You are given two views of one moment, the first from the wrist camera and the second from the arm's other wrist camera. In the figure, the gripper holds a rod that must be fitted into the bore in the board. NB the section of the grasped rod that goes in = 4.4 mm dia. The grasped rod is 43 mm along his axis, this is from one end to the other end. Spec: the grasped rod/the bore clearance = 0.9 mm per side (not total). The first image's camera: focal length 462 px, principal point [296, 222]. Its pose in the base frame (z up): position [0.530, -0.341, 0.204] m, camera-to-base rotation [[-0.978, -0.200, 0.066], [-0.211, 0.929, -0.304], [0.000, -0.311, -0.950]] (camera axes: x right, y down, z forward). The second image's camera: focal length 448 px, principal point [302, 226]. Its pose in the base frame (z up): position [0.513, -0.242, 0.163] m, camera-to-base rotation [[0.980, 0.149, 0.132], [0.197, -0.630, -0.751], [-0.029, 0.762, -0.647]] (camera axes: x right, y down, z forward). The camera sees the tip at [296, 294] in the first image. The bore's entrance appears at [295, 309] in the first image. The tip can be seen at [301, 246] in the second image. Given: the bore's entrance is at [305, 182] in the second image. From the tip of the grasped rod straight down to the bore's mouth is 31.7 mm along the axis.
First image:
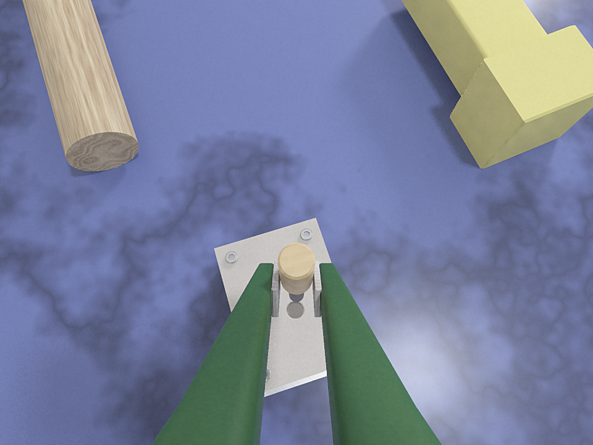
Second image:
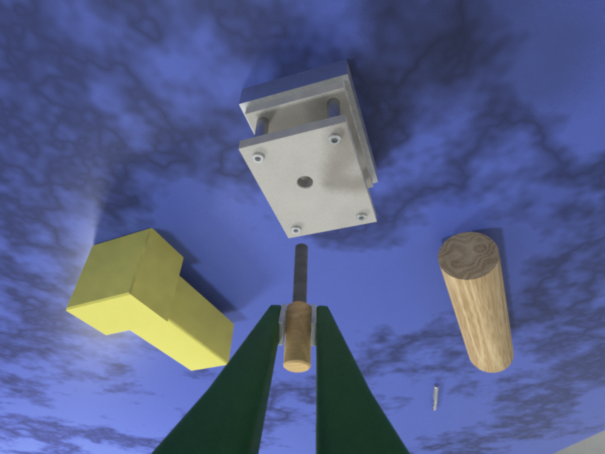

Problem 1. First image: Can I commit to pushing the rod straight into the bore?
Yes. It's lined up and straight, so slide it straight in.
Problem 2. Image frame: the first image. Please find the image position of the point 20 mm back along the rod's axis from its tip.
[296, 281]
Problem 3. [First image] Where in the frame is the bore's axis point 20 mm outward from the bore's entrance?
[294, 301]
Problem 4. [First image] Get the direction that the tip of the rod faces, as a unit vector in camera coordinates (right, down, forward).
[0.00, 0.31, 0.95]
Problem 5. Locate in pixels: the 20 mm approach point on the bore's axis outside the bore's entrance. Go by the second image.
[303, 220]
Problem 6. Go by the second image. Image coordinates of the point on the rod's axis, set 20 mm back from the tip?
[299, 296]
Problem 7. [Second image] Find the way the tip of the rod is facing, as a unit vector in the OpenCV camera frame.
[0.03, -0.76, 0.65]
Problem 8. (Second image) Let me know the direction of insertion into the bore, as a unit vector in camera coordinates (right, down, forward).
[0.03, -0.76, 0.65]
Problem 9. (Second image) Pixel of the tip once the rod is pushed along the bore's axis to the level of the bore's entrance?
[304, 183]
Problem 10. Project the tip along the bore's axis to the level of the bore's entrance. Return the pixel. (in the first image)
[296, 308]
